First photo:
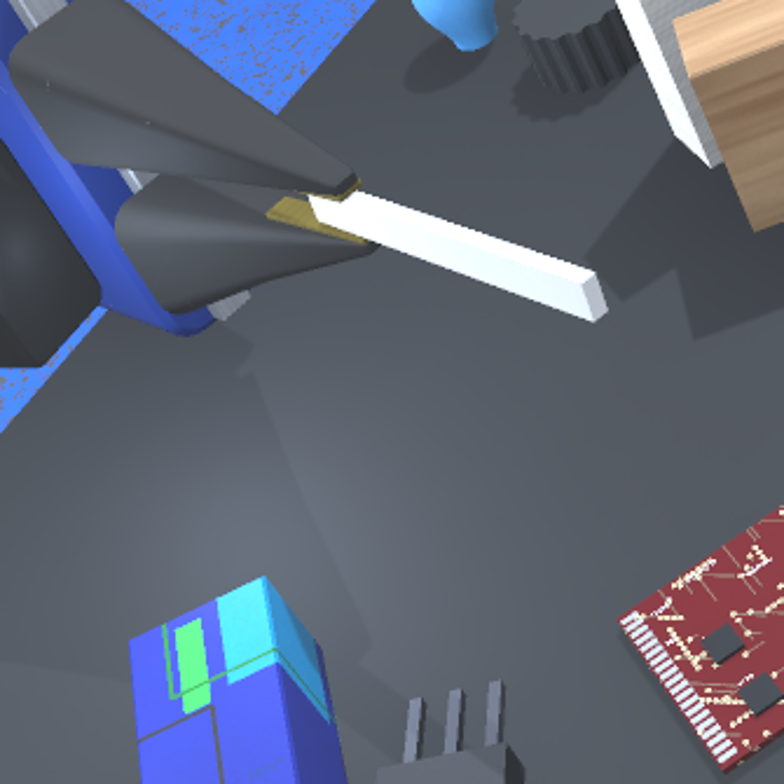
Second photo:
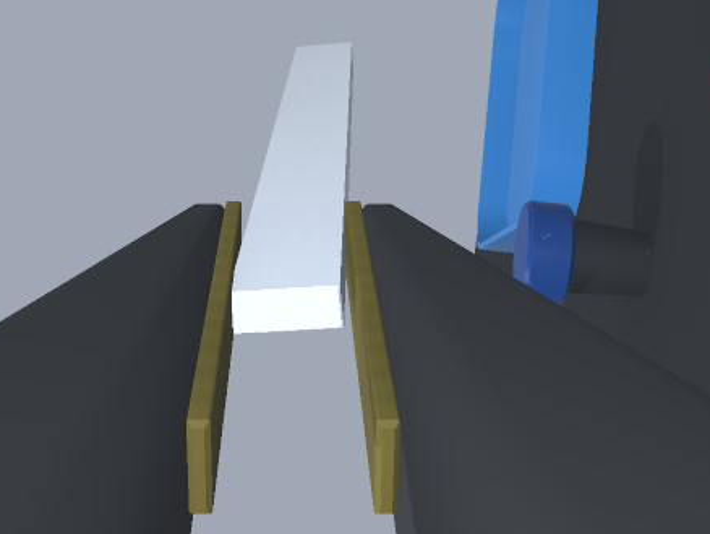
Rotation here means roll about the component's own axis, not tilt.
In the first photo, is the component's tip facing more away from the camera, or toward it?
toward

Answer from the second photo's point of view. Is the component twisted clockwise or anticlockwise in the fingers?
anticlockwise

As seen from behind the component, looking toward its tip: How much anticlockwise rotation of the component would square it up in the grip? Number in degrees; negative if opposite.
-6
